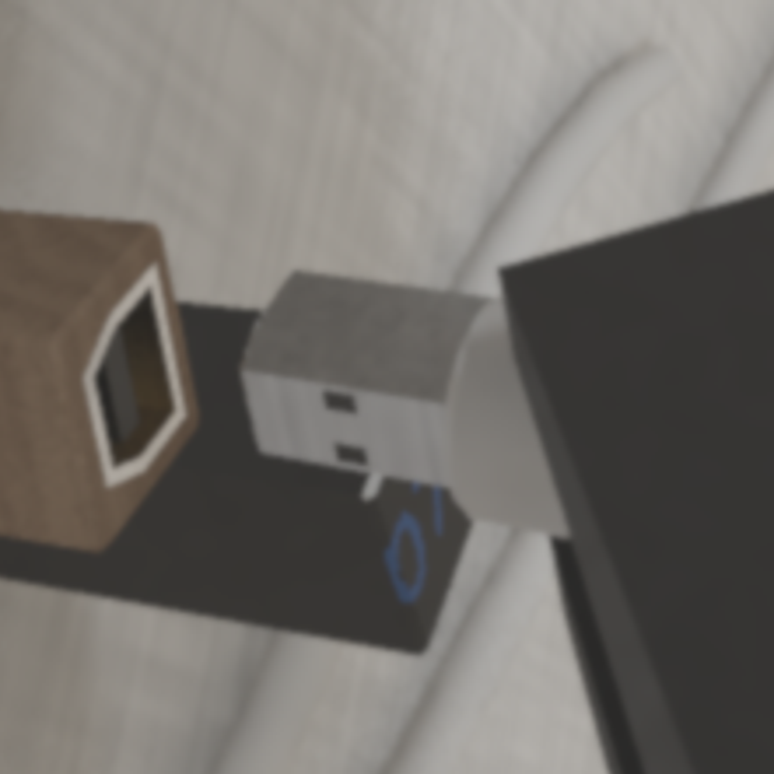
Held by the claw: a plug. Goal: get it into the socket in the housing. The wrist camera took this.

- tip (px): (275, 368)
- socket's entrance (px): (133, 385)
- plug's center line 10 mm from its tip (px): (449, 397)
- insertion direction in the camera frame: [-0.84, -0.03, 0.54]
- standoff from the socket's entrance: 7.0 mm
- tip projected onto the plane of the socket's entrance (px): (159, 354)

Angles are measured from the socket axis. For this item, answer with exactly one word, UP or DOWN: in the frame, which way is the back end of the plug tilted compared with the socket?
DOWN

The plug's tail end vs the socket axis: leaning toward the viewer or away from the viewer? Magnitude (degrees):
1° toward

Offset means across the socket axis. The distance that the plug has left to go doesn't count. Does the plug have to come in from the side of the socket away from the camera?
Yes

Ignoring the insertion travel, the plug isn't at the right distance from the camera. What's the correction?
Bring it closer to the camera.

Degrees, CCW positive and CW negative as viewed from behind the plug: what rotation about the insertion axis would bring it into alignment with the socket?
-6°

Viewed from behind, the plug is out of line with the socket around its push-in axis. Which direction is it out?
Counterclockwise

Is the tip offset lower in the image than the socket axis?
no
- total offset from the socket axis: 3.3 mm
